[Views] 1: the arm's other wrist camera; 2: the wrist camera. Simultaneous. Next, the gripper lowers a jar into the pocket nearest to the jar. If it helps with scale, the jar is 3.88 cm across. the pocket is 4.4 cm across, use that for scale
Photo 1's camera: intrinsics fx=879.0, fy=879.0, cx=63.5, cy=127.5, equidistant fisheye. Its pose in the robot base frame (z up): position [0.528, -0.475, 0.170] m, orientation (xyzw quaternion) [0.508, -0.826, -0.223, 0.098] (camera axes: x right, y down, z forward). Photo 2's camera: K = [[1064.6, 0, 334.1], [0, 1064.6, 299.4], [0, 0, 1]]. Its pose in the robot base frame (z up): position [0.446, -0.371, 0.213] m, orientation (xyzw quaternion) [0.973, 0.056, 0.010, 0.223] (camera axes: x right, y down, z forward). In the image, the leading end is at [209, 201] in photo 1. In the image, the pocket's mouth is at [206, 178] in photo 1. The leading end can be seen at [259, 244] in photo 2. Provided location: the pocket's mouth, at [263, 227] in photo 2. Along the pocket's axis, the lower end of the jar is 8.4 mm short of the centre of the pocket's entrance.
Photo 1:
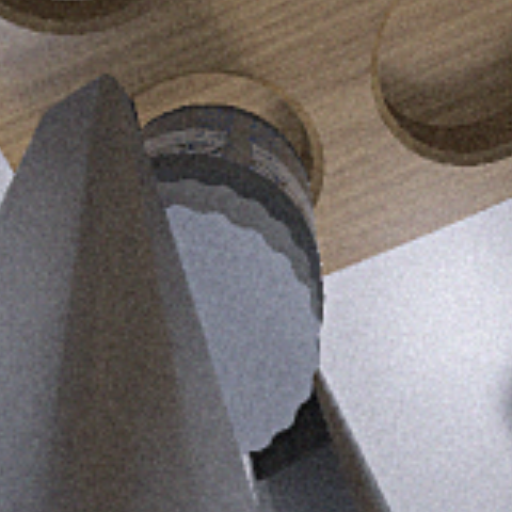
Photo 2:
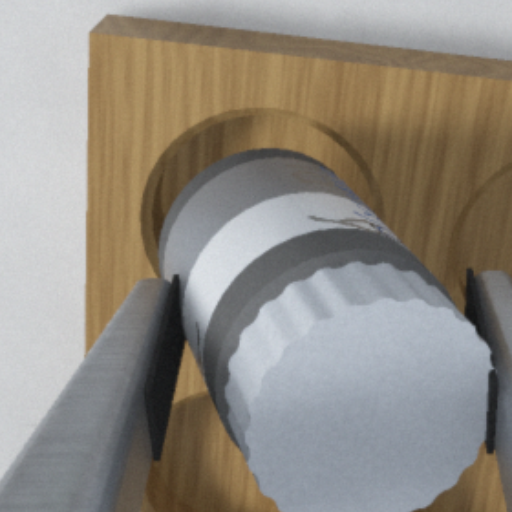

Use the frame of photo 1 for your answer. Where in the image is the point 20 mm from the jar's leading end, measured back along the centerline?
[201, 235]
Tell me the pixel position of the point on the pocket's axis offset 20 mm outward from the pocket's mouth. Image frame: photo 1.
[214, 235]
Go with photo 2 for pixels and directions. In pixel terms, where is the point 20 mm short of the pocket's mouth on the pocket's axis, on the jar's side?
[255, 269]
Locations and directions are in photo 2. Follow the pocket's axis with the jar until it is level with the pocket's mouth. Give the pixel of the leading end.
[262, 227]
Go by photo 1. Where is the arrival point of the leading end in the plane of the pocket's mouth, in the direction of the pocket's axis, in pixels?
[206, 178]
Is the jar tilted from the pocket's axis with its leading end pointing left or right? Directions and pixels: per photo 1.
right
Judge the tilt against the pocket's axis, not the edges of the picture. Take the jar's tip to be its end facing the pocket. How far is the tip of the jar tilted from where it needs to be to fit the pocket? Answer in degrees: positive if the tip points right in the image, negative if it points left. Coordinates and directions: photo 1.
+6.5°
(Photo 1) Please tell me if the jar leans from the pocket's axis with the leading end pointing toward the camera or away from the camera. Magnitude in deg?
17.3° away
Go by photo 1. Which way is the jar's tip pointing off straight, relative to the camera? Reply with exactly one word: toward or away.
away
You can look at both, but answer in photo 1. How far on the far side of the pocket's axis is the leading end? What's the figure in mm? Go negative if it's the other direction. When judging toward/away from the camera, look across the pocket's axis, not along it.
0
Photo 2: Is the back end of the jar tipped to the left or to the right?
right
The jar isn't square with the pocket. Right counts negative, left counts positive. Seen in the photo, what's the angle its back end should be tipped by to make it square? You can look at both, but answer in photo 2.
18.1°
